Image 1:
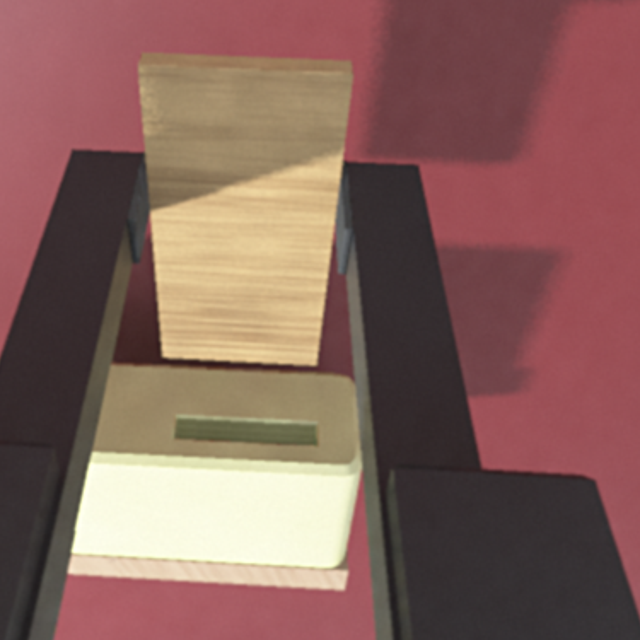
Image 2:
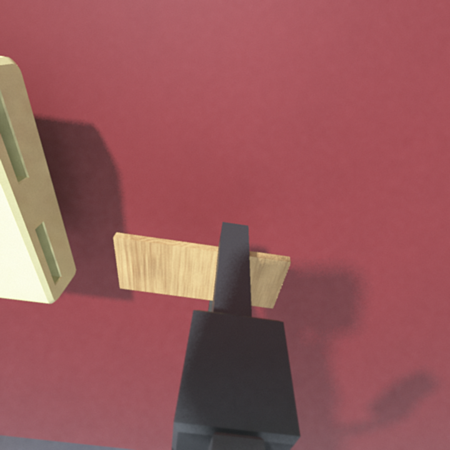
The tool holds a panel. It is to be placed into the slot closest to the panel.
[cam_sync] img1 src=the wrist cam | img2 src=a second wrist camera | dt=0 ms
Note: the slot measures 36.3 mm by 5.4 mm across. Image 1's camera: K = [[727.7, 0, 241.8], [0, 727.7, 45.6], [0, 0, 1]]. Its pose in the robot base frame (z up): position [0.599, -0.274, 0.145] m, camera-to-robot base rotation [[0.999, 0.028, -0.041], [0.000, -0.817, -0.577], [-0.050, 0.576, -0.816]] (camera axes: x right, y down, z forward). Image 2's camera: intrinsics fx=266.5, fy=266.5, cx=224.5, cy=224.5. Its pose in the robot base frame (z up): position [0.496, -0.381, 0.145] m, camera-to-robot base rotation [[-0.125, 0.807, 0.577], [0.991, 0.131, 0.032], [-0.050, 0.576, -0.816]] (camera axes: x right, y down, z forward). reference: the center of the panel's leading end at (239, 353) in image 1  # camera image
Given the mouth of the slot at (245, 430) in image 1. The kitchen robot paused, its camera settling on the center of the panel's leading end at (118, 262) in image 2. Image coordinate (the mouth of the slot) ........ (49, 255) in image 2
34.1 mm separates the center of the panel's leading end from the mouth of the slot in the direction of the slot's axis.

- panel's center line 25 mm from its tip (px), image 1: (241, 285)
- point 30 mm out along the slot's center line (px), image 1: (245, 364)
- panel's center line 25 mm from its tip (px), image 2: (168, 268)
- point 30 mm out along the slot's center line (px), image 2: (110, 263)
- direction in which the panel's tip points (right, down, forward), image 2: [-0.99, -0.14, -0.04]
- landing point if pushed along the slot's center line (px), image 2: (49, 253)
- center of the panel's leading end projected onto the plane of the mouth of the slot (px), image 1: (240, 430)

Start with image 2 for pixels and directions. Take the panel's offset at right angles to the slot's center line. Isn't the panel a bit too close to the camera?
Yes

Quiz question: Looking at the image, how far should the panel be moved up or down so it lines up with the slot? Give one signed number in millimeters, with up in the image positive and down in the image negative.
-1.0 mm

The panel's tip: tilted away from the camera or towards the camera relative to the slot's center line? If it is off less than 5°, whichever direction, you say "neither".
neither
